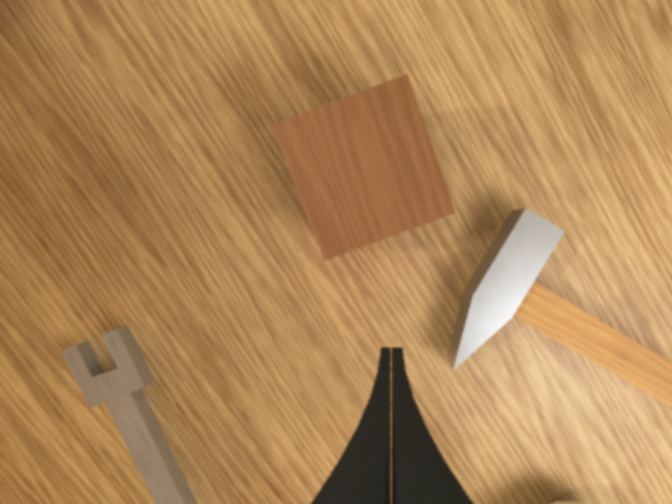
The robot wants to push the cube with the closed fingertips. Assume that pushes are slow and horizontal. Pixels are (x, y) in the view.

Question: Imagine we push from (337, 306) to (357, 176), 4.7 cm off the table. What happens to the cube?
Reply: It slides, and turns clockwise by about 20° (seen from above).
